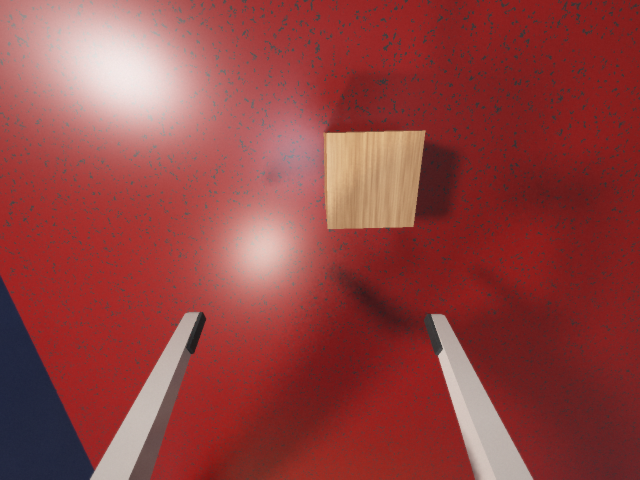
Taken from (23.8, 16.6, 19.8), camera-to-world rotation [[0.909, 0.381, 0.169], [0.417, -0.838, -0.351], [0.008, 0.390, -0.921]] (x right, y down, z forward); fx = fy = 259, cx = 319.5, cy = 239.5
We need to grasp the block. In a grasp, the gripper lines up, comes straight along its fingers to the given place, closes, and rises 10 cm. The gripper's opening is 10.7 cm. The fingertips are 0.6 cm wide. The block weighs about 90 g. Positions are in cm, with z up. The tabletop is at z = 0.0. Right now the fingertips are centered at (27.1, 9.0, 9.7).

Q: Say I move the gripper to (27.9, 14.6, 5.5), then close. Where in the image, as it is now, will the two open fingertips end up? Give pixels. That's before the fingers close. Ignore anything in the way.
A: (274, 196) and (463, 199)

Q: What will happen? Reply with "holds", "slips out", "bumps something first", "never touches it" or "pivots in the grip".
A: holds

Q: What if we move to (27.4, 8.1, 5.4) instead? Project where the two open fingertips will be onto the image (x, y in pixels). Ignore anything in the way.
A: (232, 282) and (396, 284)

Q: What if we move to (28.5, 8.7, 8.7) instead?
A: (237, 314) and (437, 315)

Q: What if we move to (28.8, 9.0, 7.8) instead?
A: (248, 301) and (438, 303)

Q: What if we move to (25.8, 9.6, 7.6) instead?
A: (200, 272) and (397, 274)
